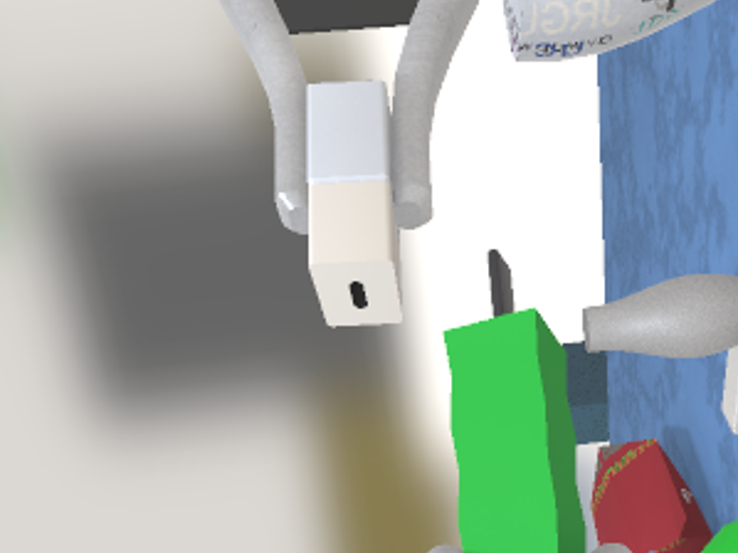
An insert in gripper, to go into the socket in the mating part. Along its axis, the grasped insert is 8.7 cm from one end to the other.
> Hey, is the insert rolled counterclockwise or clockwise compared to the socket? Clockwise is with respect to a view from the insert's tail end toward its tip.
counterclockwise
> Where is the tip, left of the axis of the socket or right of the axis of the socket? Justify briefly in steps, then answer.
Tip at (499, 260), socket at (358, 295)
Gap along the axis ≈ 2.8 mm
Pushed straight in, it lands at (498, 246)
Its miss has a component of 141.6 px right
Scale that way ≈ 5.63 px/mm
Offset = 141.6 / 5.63 = 25.2 mm
Answer: right
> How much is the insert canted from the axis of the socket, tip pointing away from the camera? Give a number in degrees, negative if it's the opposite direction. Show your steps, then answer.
If it were straight, the insert would be seen about 56° from end-on
It's seen about 59° from end-on
Its tail end leans 59 - 56 = 3° farther from the camera, so its tip points closer to the camera
Answer: -3
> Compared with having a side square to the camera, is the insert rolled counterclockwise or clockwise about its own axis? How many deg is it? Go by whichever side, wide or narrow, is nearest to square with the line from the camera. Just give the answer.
counterclockwise, 17°
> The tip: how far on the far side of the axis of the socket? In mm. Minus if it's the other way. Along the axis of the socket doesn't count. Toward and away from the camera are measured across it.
-13.7
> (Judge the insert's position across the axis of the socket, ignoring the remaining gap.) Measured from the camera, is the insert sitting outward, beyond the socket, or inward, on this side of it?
Inward
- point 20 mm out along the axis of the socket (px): (361, 394)
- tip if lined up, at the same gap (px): (358, 308)
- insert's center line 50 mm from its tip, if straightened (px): (519, 541)
